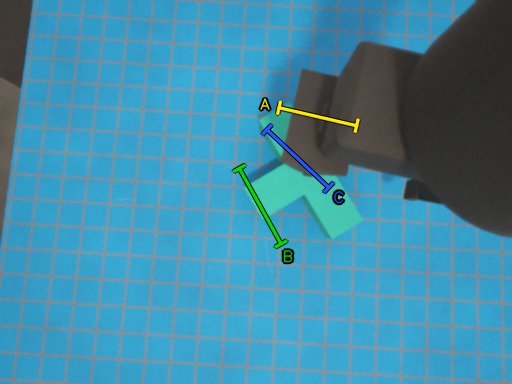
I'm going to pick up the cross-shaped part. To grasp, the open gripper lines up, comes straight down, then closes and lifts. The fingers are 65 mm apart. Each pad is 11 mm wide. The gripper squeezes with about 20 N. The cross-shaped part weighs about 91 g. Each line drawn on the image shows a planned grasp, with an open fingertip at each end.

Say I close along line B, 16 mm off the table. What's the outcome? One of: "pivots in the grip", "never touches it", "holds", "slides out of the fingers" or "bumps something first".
holds

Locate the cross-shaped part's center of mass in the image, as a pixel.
(307, 171)
